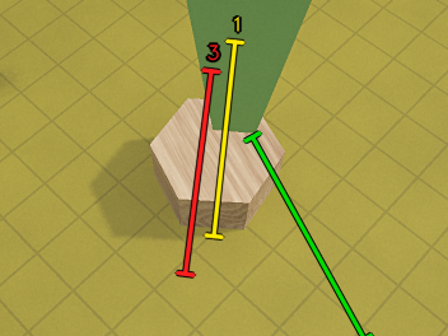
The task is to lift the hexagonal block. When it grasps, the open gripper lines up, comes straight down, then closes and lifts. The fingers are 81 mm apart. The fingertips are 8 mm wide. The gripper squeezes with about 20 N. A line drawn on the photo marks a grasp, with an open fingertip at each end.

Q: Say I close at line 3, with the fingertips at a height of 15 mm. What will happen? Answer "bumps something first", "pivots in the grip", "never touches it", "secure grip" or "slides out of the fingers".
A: secure grip
